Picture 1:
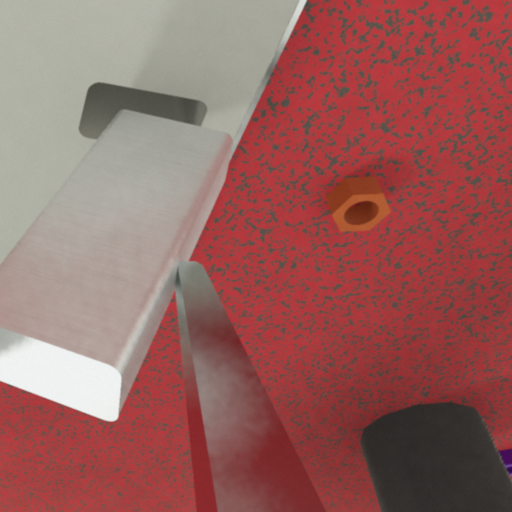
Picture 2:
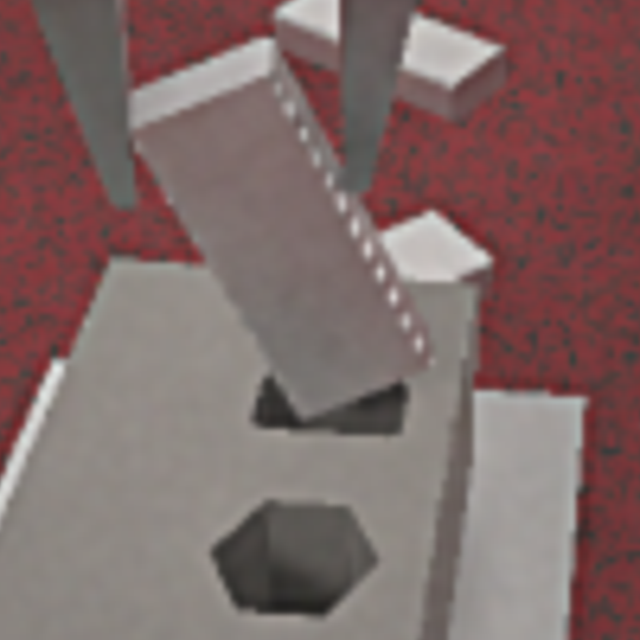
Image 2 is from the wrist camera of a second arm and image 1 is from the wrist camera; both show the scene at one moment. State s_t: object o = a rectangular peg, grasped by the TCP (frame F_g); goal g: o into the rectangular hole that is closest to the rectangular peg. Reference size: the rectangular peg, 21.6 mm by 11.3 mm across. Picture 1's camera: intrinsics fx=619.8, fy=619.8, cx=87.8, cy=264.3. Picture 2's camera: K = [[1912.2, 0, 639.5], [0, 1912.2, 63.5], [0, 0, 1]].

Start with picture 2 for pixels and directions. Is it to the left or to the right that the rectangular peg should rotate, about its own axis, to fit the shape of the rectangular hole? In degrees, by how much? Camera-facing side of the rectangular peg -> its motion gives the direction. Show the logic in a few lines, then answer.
Across its tip, its midline runs from (297, 398) to (430, 344)
Matched to the rectangular hole, that would run from (298, 389) to (430, 354)
So it's rolled about 12° to the right
Answer: left, 12 degrees

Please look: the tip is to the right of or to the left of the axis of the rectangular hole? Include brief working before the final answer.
Tip at (364, 371), rectangular hole at (331, 404)
Gap along the axis ≈ 7.1 mm
Pushed straight in, it lands at (364, 407)
Its miss has a component of 33.1 px to the right
Scale that way ≈ 6.68 px/mm
Offset = 33.1 / 6.68 = 5.0 mm
Answer: right

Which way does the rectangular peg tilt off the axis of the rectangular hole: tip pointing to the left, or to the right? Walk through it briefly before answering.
Tip at (364, 371)
50 mm back along its center line: (213, 107)
If it were straight, that would be at (360, 91)
The difference has a component of 147.4 px to the left
At about 7.46 px/mm, that's 147.4 / 7.46 = 19.8 mm
Its tail end leans asin(19.8 / 50) = 23° that way, so its tip points to the right
Answer: right

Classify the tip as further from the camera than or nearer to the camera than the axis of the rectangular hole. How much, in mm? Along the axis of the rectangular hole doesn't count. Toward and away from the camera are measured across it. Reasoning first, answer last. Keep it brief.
Picture 2: tip at (364, 371), rectangular hole at (331, 404)
Picture 1: tip at (170, 147), rectangular hole at (142, 119)
Let g be the gap along the axis, d the offset away from picture 2's camera, and s the offset to the right in picture 2
s ≈ 5.0 mm
In picture 2 it looks 4.5 mm out along the axis: 0.74 g + 0.67 d - 0.01 s = 4.5
In picture 1 it looks 5.6 mm out along the axis: 0.58 g - 0.8 d + 0.15 s = 5.6
Solving: g = 7.0 mm, d = -1.0 mm
Answer: nearer, 1.0 mm

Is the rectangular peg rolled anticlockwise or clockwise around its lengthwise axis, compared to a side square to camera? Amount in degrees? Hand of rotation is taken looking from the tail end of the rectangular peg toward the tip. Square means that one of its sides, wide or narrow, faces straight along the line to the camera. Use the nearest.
clockwise, 15 degrees

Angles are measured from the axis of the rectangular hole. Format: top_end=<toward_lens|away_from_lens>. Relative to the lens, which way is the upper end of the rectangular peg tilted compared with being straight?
top_end=away_from_lens

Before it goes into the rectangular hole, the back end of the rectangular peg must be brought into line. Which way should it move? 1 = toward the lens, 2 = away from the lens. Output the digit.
1

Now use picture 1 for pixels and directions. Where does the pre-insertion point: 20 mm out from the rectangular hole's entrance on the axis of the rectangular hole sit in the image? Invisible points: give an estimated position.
(148, 190)

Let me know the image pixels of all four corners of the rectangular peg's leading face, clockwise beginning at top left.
(117, 107), (234, 134), (223, 187), (114, 159)

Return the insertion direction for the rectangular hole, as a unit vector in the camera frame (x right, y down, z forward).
[0.00, -0.74, 0.67]

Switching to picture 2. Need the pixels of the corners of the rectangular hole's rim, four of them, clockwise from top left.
(264, 372), (411, 382), (401, 437), (248, 427)

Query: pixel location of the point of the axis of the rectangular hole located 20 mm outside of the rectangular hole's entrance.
(328, 301)

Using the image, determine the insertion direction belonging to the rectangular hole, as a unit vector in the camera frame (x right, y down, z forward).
[-0.06, 0.85, 0.53]

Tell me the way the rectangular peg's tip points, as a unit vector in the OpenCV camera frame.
[0.34, 0.80, 0.49]

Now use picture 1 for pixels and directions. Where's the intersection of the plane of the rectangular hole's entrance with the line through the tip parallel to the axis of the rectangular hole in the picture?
(167, 124)

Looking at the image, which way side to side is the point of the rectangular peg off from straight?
Right

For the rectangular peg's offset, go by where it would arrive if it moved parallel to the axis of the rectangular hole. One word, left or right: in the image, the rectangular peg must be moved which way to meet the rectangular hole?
left

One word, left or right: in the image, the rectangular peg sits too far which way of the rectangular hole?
right
